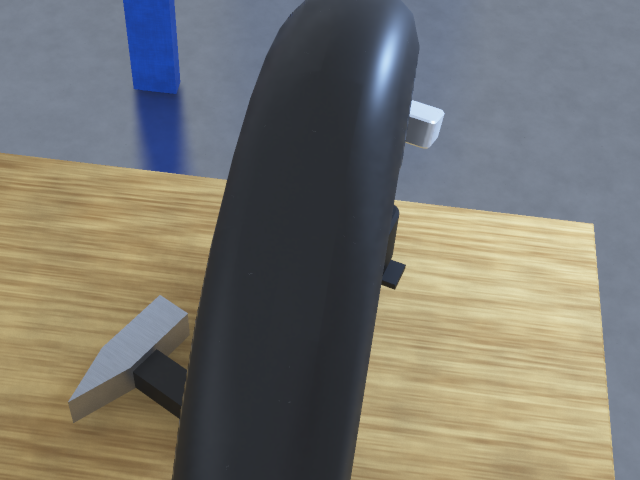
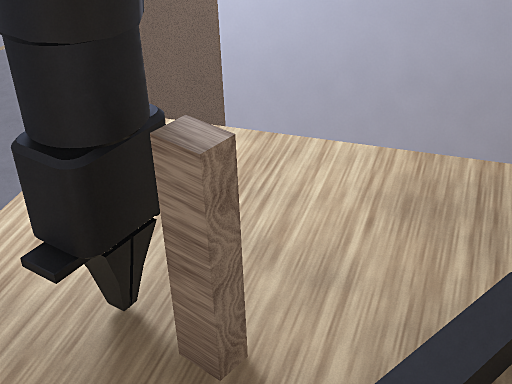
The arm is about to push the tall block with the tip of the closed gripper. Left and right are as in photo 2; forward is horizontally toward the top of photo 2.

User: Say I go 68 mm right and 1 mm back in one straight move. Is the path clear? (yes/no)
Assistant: no
